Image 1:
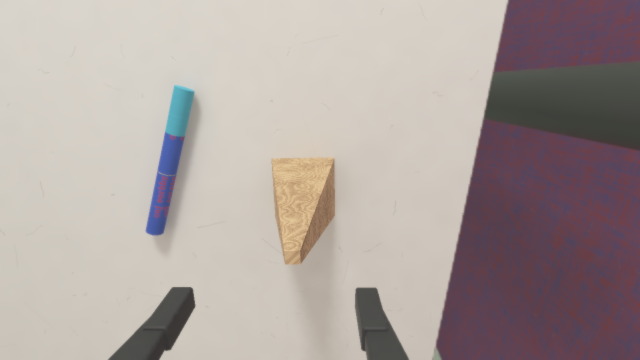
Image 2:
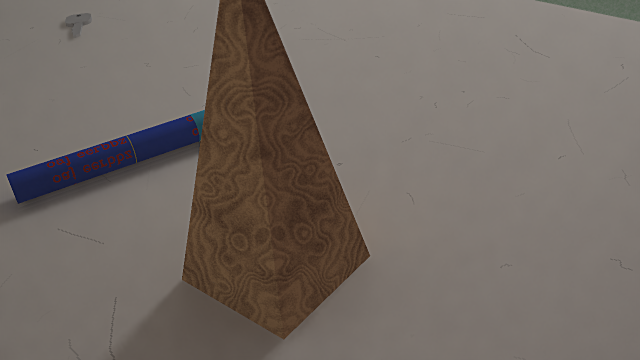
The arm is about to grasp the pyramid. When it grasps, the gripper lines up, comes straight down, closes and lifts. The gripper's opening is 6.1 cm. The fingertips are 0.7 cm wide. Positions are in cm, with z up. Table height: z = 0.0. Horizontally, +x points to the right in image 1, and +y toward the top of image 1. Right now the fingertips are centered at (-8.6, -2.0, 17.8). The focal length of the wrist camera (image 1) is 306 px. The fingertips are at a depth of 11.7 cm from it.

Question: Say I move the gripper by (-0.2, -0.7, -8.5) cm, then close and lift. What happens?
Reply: It's held firmly, and lifts cleanly.

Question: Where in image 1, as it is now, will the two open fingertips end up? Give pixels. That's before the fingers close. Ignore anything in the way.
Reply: (244, 220) and (338, 220)

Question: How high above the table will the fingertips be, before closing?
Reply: 9.3 cm

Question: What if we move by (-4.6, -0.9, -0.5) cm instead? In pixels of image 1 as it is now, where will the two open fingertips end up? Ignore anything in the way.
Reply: (88, 308) and (239, 308)

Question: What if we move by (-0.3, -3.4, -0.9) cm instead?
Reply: (206, 348) and (344, 349)

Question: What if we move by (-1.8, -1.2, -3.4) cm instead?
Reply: (189, 271) and (311, 271)

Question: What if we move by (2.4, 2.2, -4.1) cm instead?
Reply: (270, 203) and (396, 203)

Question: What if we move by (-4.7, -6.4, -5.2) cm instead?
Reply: (164, 329) and (265, 329)

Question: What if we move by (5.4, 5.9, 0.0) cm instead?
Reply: (337, 143) and (526, 144)

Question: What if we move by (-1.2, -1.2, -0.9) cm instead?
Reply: (178, 306) and (323, 307)

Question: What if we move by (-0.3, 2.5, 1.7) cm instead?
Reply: (152, 263) and (353, 264)
